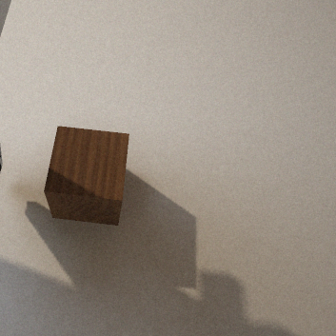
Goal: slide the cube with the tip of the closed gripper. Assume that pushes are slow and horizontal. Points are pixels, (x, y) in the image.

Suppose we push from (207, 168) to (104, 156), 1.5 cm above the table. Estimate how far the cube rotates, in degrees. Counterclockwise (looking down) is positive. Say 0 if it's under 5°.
22
